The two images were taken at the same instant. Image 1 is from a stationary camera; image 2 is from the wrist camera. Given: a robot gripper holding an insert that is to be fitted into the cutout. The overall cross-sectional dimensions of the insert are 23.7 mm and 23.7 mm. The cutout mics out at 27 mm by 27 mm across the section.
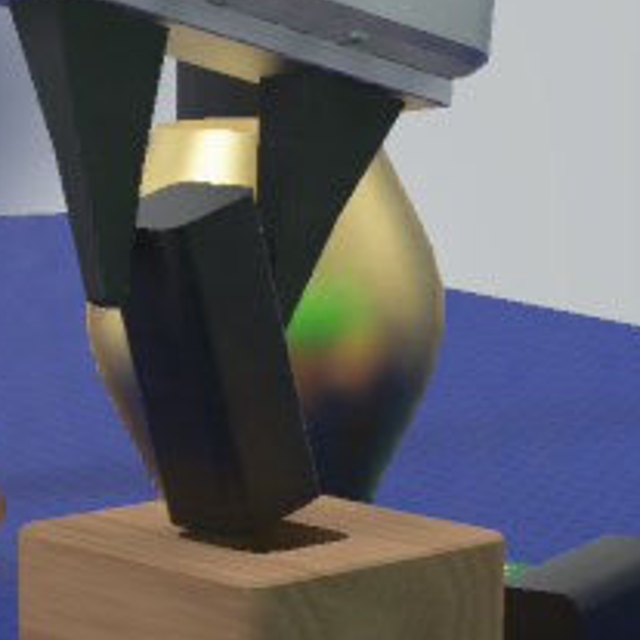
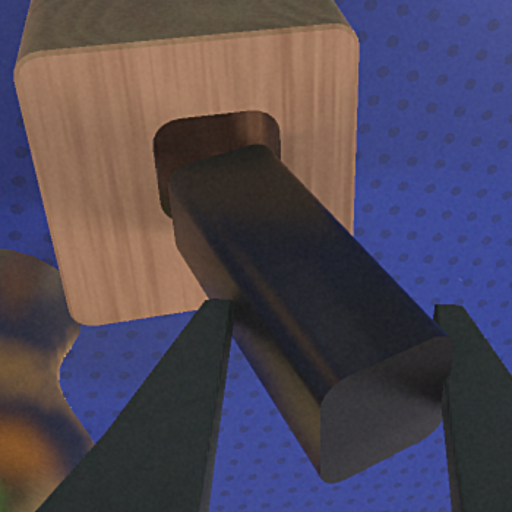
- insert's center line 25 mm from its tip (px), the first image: [217, 389]
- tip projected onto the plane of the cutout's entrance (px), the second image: [221, 187]
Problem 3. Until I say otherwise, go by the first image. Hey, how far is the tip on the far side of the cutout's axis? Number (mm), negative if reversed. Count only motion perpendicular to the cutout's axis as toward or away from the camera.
3.7
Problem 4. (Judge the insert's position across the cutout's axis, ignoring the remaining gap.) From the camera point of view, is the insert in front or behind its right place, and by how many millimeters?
Behind, 3.7 mm
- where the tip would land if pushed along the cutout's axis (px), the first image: [245, 531]
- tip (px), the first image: [245, 507]
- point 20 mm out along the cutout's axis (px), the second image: [231, 224]
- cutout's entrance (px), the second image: [219, 168]
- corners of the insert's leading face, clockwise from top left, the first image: [160, 522], [247, 474], [330, 491], [242, 541]
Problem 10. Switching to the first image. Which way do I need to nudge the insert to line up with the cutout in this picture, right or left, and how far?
Right, 3.5 mm
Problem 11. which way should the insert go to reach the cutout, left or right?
right
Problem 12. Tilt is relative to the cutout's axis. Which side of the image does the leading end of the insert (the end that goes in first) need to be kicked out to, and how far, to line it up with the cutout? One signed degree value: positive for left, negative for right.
11.7°
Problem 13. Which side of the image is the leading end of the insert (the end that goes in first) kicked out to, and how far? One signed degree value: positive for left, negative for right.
-11.7°
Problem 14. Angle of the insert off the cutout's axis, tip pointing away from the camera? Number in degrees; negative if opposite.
11.4
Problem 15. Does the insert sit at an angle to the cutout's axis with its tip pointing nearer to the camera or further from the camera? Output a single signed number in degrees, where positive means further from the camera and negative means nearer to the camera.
11.4
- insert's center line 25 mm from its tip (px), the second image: [276, 267]
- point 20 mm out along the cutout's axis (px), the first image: [262, 433]
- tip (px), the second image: [224, 200]
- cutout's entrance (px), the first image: [263, 535]
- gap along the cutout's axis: 4.8 mm
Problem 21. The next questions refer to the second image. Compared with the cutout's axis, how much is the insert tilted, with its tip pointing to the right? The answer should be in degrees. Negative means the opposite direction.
-16.3
